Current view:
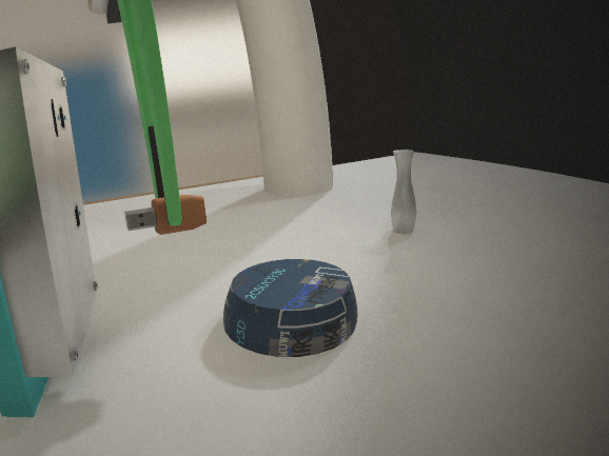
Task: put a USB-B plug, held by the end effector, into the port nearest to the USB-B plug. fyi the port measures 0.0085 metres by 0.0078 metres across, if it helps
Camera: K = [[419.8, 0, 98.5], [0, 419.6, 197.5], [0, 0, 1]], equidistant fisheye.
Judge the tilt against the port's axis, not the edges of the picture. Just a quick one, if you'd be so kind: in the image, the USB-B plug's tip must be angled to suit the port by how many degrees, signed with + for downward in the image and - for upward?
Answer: -2°
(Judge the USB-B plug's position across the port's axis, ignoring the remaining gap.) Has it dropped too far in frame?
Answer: Yes
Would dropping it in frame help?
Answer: No
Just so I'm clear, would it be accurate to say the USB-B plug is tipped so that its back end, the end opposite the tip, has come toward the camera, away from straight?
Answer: No
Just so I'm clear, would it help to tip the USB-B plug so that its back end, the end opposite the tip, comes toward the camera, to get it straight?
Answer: Yes
